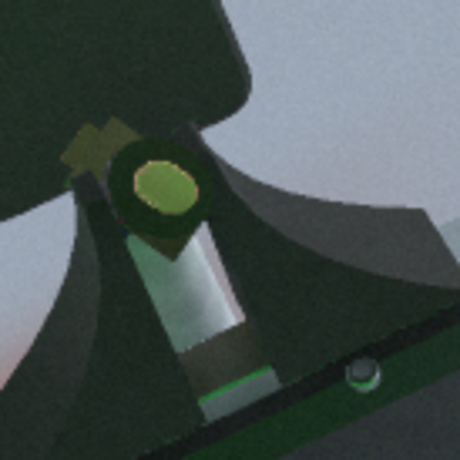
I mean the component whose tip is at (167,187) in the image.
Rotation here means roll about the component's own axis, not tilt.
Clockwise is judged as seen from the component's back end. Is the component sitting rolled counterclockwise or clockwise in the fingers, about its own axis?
Clockwise

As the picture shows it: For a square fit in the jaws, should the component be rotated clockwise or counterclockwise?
Clockwise
